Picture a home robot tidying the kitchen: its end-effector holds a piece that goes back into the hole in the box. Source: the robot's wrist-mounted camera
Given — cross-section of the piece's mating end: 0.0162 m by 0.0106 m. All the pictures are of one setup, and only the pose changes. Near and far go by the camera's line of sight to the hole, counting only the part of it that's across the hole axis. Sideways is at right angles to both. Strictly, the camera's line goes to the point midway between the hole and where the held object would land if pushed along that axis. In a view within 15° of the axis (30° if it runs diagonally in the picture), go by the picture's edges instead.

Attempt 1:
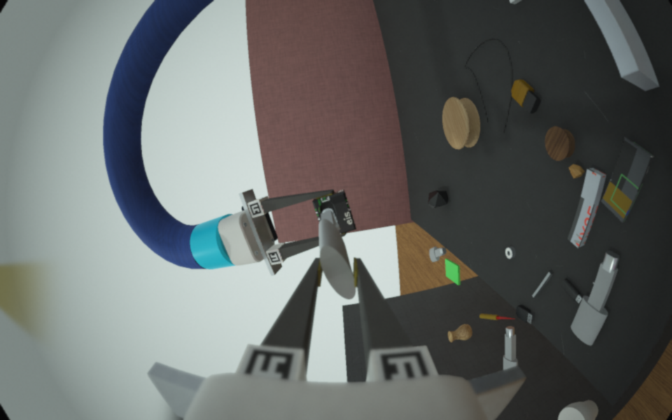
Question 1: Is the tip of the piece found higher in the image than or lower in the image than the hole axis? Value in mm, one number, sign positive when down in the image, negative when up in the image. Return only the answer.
1.8

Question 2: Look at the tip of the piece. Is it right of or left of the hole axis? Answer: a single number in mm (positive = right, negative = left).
1.7
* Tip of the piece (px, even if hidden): [329, 216]
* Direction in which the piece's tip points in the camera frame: [-0.09, -0.29, 0.95]

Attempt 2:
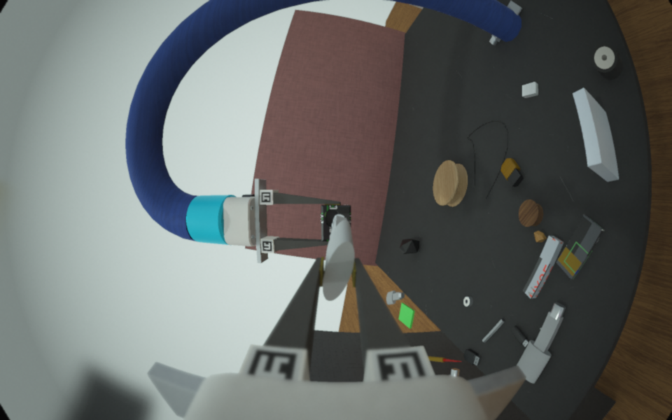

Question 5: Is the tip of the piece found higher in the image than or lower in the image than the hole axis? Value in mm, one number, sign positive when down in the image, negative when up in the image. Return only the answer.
0.0

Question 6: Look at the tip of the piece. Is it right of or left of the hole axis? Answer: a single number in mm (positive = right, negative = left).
2.4
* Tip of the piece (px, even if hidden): [338, 222]
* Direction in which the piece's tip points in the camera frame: [0.00, -0.22, 0.97]

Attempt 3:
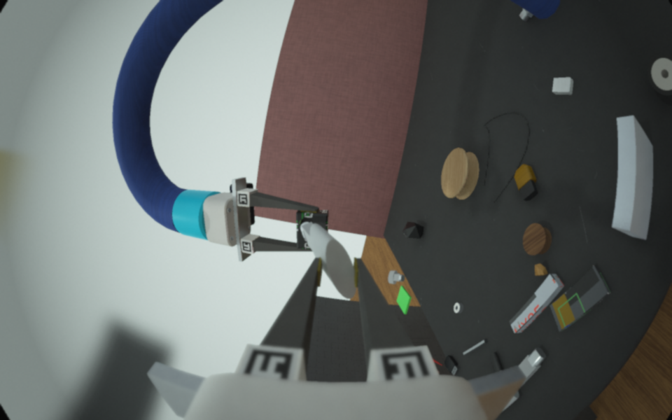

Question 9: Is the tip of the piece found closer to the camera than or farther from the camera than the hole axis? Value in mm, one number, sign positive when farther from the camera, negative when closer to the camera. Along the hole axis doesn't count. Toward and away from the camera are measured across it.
-6.6

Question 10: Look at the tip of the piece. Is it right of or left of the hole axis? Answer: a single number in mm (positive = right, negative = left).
1.1
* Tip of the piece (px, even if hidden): [307, 230]
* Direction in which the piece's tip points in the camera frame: [-0.31, -0.14, 0.94]

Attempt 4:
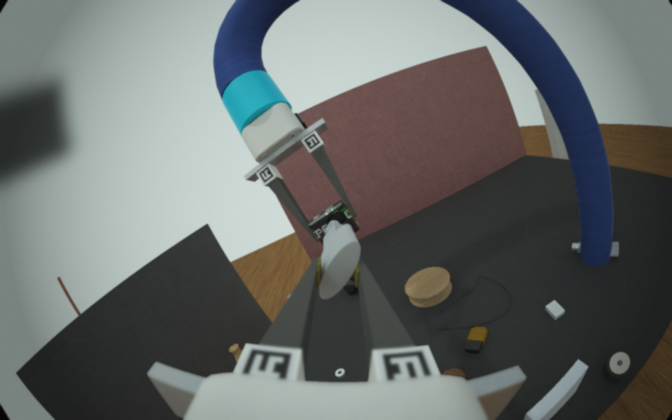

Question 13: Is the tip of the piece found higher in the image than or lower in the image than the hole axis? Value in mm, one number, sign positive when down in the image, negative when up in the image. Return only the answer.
5.3

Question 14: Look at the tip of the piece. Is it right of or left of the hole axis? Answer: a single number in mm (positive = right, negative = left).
-3.9
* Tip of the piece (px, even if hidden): [332, 228]
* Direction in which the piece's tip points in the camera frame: [-0.06, -0.16, 0.99]

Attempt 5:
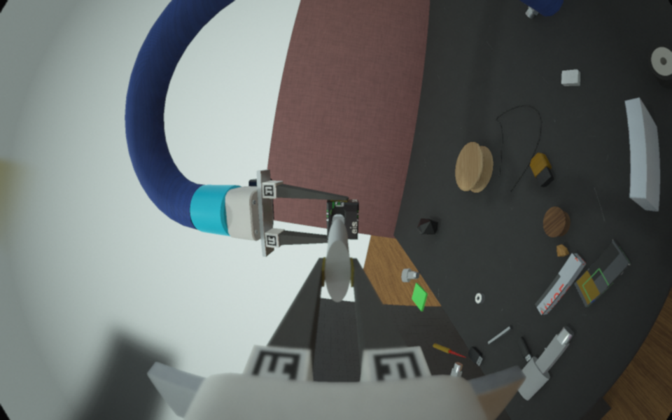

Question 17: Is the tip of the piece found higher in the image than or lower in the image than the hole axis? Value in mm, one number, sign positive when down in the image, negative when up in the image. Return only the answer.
0.0

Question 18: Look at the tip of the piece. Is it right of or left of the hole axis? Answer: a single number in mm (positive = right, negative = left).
0.0
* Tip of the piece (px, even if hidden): [338, 222]
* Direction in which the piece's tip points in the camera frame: [0.00, -0.22, 0.97]

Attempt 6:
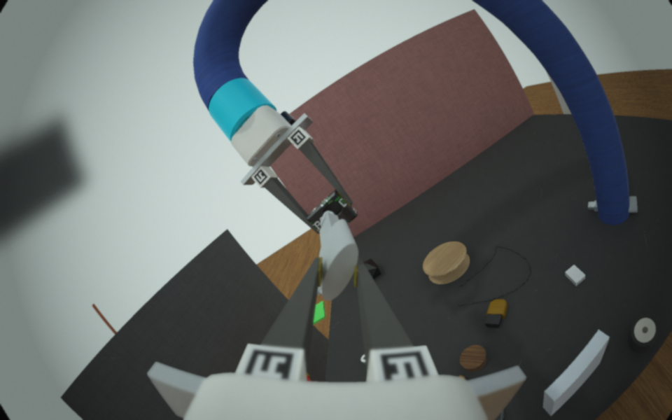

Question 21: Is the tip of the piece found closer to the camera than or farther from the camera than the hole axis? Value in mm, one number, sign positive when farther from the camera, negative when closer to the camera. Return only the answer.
4.6

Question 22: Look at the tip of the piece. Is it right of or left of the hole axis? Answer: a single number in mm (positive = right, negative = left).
-2.9
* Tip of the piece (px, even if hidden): [327, 219]
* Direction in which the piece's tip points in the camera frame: [-0.11, -0.26, 0.96]

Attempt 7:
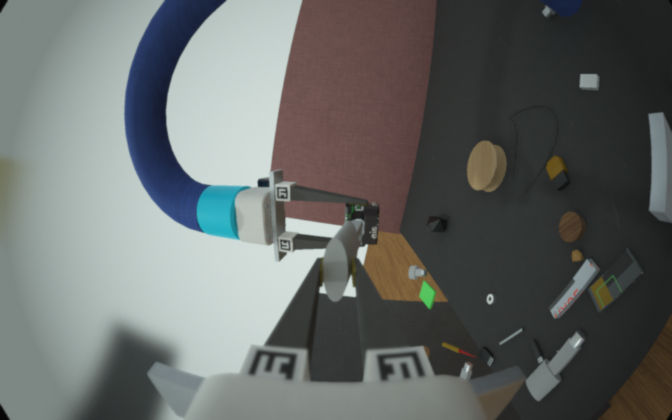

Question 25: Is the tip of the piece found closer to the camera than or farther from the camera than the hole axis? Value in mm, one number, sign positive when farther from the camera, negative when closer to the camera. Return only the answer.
2.3

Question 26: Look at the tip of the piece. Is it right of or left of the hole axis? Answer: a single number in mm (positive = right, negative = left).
-0.7
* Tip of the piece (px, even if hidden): [358, 227]
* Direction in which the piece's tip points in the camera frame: [0.21, -0.17, 0.96]
